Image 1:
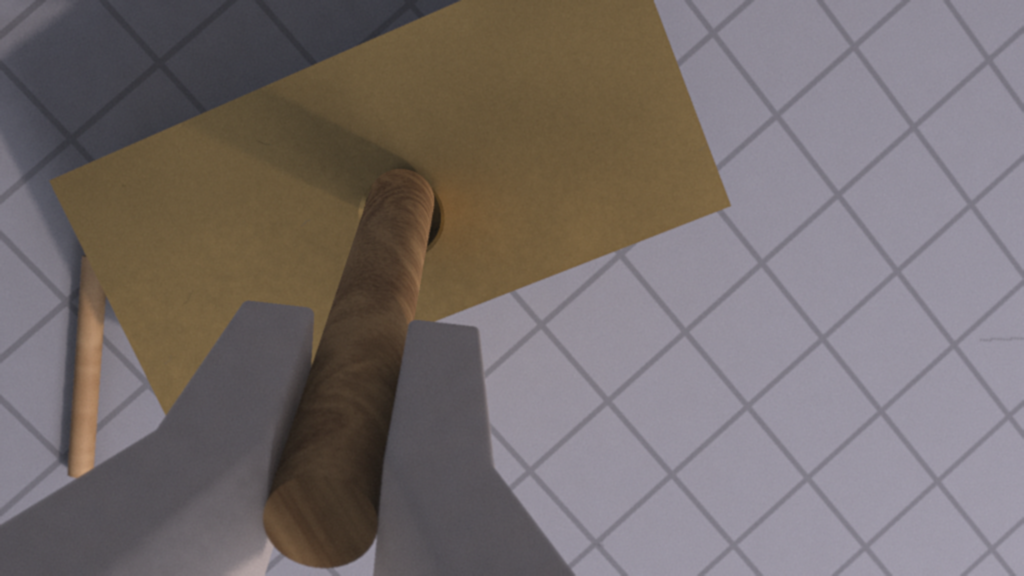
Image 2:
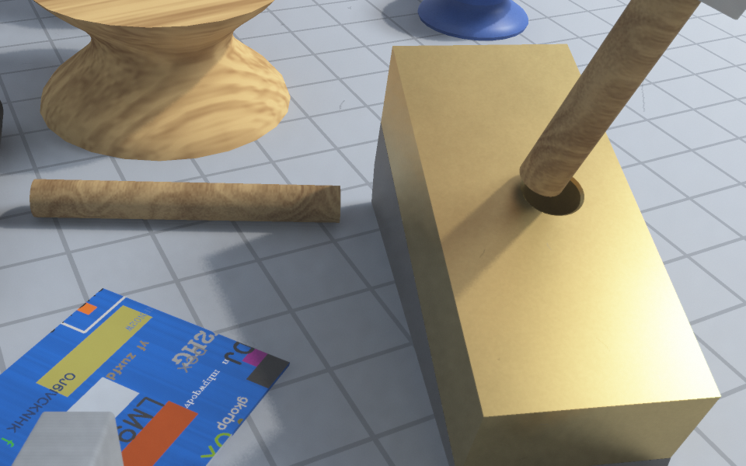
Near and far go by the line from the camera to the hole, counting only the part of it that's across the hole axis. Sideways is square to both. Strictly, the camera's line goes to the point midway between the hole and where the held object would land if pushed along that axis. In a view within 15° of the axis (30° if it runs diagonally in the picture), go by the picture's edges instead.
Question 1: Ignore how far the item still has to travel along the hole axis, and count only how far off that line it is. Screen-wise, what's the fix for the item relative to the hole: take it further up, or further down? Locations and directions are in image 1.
Take it further down on the screen.
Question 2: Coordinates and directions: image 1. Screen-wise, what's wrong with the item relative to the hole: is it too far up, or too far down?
It's too far up on the screen.
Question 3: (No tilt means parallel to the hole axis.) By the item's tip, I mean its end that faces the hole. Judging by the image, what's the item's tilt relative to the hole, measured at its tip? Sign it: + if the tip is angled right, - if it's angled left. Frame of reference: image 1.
-4.1°
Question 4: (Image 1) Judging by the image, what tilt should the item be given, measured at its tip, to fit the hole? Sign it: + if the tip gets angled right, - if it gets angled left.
4.1°
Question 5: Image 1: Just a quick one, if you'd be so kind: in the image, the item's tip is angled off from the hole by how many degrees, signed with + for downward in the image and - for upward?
-12.4°
